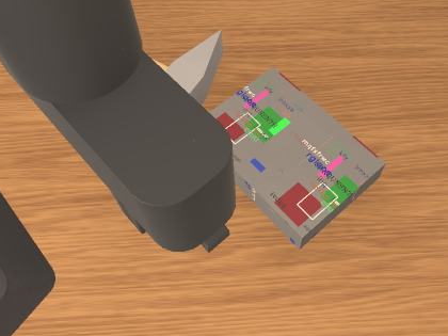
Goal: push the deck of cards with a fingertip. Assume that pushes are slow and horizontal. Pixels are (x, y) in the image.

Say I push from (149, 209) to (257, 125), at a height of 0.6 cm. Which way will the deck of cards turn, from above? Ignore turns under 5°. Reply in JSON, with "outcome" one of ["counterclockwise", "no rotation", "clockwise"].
{"outcome": "clockwise"}

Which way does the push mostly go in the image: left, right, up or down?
right
